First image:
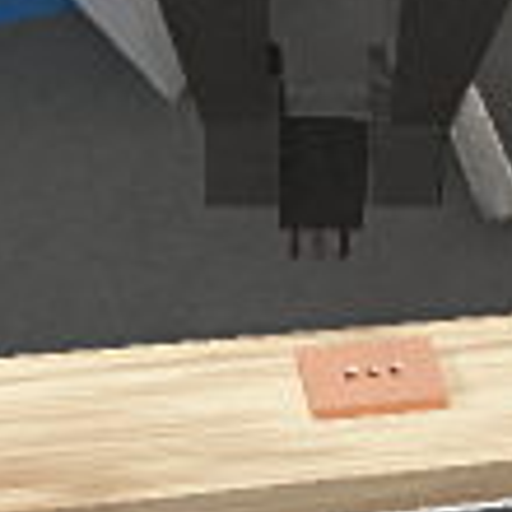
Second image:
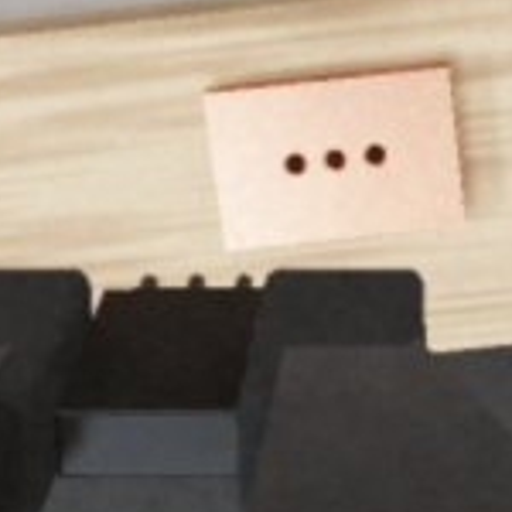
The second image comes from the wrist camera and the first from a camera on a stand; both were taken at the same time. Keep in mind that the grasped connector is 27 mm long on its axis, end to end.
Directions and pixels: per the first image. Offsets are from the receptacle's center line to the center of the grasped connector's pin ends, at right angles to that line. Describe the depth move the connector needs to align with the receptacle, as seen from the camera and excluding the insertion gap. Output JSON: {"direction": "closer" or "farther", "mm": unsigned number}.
{"direction": "farther", "mm": 4}
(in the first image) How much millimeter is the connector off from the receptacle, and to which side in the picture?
9 mm to the left
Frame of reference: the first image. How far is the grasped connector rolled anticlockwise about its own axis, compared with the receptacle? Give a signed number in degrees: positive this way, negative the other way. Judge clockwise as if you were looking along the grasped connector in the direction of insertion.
-6
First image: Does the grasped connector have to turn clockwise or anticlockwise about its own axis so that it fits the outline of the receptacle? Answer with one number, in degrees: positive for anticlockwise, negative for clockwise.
+6
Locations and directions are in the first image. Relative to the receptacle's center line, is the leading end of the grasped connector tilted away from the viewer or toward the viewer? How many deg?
2 degrees away
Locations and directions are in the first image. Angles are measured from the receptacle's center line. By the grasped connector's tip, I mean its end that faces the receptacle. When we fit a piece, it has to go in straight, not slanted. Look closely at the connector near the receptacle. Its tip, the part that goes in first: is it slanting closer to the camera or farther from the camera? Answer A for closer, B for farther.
B
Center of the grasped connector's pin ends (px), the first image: [318, 256]
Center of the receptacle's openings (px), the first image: [372, 372]
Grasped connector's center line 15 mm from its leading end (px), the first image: [323, 174]
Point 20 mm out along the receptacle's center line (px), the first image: [379, 270]
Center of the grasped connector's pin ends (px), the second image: [197, 282]
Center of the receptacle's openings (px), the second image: [335, 160]
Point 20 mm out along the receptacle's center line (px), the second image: [324, 230]
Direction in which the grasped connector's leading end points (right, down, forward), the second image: [-0.01, -0.31, 0.95]
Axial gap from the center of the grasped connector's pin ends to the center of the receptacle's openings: 25 mm
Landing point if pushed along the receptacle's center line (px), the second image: [229, 188]
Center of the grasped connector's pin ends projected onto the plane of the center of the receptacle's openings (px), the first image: [313, 384]
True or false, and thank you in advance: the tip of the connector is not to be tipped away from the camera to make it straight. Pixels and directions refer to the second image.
False
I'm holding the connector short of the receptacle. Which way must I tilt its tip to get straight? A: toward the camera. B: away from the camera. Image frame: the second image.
B
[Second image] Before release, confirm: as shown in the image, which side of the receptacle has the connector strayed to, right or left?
Left
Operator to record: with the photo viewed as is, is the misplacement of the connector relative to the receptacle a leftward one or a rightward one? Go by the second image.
Leftward
